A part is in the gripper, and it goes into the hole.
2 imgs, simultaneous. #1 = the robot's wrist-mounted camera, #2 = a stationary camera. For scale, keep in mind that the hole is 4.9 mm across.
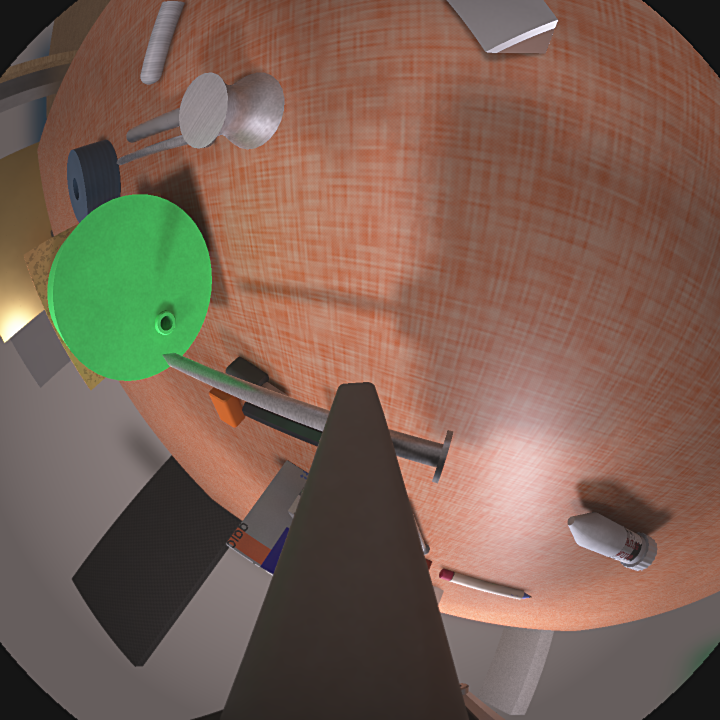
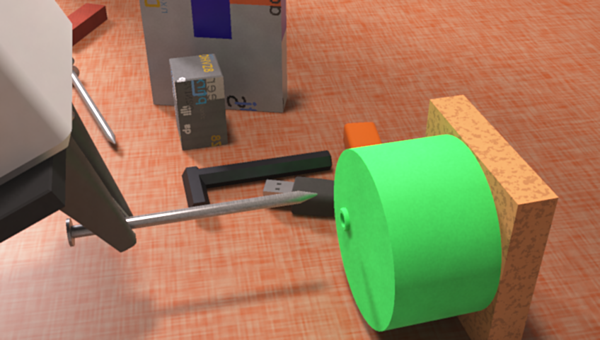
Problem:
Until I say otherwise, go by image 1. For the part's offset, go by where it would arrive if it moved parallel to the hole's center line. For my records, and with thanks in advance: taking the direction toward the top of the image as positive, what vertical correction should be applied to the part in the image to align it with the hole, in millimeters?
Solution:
+9.8 mm
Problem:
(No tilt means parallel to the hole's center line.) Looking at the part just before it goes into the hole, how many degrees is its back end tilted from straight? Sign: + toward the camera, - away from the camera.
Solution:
-2.0°
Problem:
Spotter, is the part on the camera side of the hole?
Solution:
Yes
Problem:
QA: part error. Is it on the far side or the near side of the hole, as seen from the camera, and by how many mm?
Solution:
Near side, 1.6 mm
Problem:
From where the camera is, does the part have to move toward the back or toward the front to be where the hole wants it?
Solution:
back
